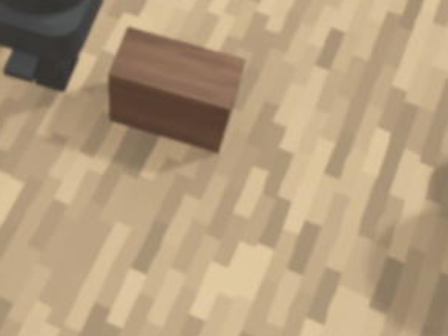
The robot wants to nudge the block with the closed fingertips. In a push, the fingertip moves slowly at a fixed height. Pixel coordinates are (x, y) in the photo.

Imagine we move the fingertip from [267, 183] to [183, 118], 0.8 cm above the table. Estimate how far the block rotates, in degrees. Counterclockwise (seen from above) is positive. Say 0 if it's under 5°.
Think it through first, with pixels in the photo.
In the photo, it goes mostly left.
The center of mass is at [174, 91]. Projected to the push's height, it's at [172, 108].
The push's line passes through the center of mass.
Pushing left, through the center of mass, slides it with almost no turn.
Answer: 0
